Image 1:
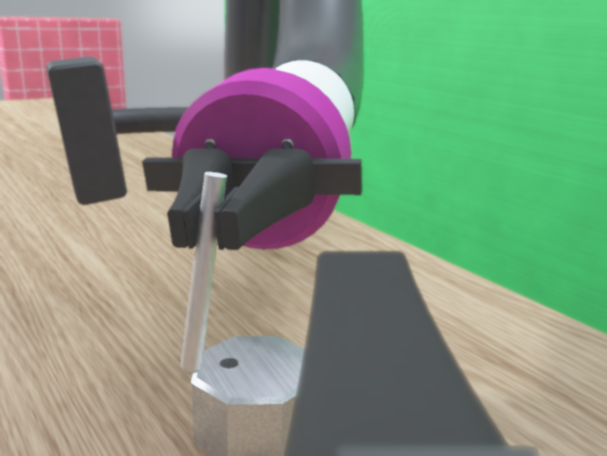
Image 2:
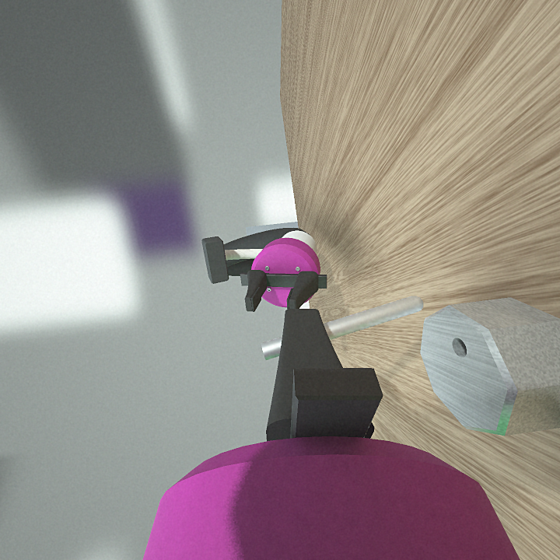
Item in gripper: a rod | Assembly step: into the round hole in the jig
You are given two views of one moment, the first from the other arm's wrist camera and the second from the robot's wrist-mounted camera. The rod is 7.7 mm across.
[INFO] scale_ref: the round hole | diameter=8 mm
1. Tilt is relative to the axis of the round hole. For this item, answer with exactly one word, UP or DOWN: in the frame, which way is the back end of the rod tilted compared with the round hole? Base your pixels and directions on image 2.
DOWN

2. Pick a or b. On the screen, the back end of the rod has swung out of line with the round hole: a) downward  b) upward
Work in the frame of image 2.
a

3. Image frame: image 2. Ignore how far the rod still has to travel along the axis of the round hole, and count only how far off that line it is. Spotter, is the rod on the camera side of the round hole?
No

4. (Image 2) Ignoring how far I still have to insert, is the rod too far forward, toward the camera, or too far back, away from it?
It's too far back.

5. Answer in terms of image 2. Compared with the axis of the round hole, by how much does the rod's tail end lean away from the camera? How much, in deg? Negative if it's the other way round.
-1

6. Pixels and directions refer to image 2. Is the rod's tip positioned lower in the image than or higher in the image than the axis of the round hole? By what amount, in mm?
higher, 21.4 mm

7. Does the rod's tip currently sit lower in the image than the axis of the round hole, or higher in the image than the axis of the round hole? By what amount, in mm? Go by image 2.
higher, 21.4 mm
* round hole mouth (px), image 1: (229, 363)
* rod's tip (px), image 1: (189, 373)
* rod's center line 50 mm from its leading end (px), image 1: (206, 245)
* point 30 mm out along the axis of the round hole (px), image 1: (228, 296)
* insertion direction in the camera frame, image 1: [-0.03, 0.94, 0.33]
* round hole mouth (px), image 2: (459, 347)
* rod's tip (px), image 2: (421, 301)
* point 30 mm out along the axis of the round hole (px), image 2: (388, 356)
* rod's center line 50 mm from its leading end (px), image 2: (319, 333)
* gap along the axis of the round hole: 6.7 mm
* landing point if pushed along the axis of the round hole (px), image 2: (435, 299)
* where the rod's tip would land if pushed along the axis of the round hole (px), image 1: (190, 388)

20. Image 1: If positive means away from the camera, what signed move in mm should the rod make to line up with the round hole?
+16.3 mm

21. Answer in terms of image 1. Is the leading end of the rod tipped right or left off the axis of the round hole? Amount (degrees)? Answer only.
left, 8°

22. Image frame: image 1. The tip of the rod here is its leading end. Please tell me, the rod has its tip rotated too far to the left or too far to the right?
Too far to the left.

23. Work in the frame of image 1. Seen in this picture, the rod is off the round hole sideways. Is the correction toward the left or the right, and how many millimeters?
Toward the right, 15.3 mm

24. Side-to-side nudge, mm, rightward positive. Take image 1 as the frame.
15.3 mm
